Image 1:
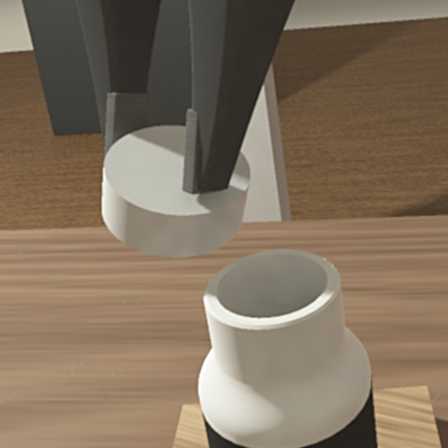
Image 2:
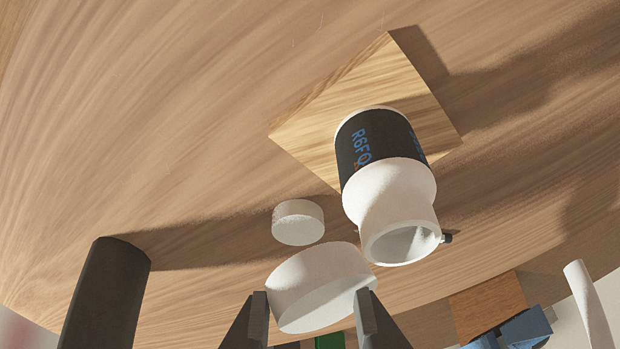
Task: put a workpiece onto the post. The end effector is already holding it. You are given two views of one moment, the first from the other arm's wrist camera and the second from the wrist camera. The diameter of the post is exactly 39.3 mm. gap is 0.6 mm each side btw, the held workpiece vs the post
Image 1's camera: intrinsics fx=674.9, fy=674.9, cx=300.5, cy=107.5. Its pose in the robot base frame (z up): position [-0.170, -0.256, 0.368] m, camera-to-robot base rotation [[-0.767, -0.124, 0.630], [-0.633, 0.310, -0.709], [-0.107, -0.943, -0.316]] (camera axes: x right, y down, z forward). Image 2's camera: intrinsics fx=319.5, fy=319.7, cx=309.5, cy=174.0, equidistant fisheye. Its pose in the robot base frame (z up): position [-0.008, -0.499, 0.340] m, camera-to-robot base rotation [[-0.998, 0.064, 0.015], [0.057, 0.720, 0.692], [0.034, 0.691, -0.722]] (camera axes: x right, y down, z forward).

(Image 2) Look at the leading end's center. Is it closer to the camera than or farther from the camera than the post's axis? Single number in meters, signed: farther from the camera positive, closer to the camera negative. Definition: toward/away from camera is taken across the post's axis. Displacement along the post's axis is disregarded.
-0.0088
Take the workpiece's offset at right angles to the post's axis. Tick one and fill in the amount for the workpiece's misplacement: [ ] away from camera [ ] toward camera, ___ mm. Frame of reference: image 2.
Toward camera, 8.8 mm
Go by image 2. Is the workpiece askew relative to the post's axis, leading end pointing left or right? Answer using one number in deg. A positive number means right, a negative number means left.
-21
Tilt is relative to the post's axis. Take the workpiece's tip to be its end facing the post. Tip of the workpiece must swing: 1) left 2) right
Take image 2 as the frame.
2
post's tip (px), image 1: [271, 283]
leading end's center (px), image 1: [174, 208]
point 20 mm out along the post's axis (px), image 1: [263, 221]
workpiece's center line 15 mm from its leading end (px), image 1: [178, 171]
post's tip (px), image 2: [403, 246]
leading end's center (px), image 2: [313, 274]
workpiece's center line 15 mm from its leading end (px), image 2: [327, 303]
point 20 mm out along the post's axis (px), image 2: [411, 283]
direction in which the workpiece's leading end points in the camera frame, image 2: [-0.39, -0.62, 0.68]
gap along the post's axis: 0.0125 m
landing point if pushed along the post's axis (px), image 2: [312, 251]
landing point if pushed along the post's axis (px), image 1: [180, 242]
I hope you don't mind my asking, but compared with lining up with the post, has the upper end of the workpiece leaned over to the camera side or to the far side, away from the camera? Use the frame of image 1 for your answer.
Camera side
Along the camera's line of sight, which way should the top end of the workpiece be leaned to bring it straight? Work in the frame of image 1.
Away from the camera
